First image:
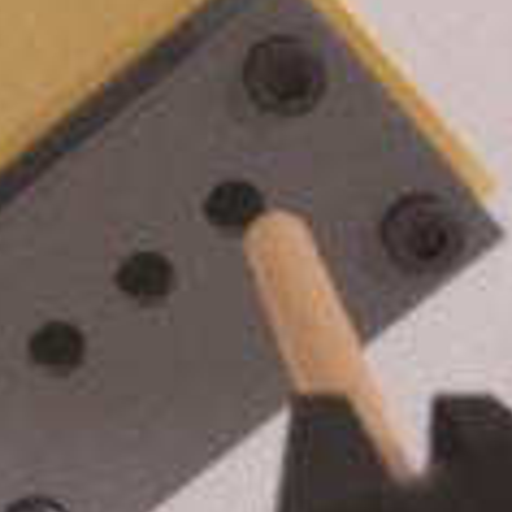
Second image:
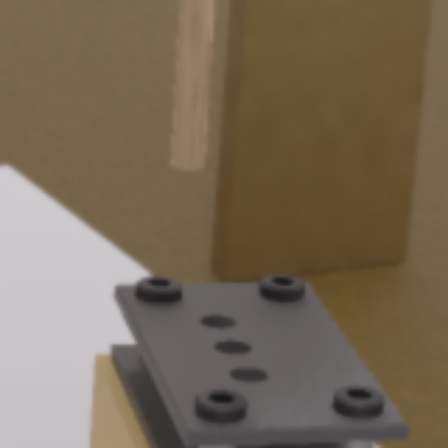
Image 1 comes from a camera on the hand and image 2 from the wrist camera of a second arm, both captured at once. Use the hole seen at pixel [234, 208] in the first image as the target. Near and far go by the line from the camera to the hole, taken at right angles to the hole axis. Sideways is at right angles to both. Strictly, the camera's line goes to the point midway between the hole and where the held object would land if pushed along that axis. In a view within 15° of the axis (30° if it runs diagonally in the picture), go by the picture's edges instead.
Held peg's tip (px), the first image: (277, 243)
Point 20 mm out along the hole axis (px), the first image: (278, 309)
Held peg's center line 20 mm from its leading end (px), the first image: (328, 369)
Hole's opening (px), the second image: (218, 321)
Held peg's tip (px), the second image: (187, 165)
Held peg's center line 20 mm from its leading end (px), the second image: (195, 29)
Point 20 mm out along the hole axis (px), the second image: (228, 189)
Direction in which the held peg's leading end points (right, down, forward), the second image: [-0.09, 0.95, 0.30]
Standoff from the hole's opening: 22.5 mm
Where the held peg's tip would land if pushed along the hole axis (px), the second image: (177, 313)
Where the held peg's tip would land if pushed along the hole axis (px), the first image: (228, 137)
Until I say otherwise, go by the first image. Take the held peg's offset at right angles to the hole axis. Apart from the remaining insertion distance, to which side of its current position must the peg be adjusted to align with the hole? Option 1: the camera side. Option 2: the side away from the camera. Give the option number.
2
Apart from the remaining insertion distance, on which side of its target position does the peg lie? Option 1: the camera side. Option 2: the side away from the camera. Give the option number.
1
